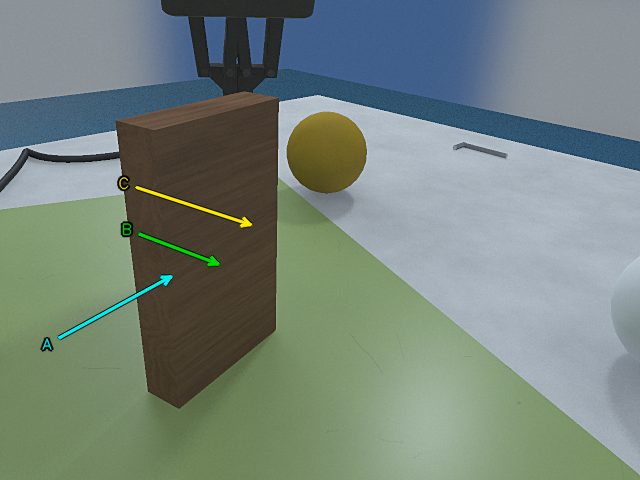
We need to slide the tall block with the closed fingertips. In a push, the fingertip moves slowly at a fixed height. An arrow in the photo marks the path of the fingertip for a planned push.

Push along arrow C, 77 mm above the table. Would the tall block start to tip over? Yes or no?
Yes
